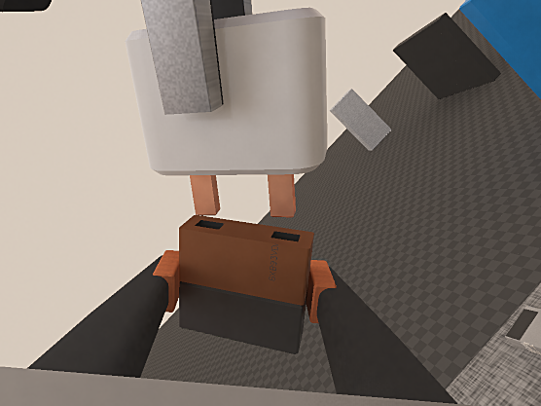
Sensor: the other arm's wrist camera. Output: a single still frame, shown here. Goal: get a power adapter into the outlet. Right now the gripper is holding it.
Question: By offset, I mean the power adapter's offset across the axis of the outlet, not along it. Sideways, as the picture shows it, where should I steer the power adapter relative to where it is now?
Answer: Further right
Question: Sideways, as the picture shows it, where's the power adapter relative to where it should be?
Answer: Too far left
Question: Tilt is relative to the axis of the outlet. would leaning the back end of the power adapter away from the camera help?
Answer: yes
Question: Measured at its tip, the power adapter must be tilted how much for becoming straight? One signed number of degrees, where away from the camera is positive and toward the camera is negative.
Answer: -5°
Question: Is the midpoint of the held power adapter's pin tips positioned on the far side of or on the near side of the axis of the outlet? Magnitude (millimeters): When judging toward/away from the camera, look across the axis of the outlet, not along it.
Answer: 2.5 mm to the far side
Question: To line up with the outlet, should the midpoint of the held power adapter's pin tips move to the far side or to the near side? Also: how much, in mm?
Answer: 2.5 mm to the near side
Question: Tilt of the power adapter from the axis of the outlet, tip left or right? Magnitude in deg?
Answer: 8° right
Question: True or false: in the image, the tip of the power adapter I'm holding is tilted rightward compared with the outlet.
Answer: True
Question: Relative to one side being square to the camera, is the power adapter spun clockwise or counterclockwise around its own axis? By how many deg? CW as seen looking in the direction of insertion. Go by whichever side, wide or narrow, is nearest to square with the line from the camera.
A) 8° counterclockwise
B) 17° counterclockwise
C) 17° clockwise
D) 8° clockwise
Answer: C
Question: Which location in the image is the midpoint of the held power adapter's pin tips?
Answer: (244, 214)
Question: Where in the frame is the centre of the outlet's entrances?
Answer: (246, 230)
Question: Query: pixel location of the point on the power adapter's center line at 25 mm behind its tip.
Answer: (235, 126)
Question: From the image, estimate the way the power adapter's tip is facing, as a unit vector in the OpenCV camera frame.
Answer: [0.11, 0.92, 0.37]
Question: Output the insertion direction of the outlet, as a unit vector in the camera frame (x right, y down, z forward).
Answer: [-0.04, 0.95, 0.30]
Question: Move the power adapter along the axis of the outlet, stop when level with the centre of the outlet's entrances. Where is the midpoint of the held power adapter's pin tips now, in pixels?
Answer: (244, 226)
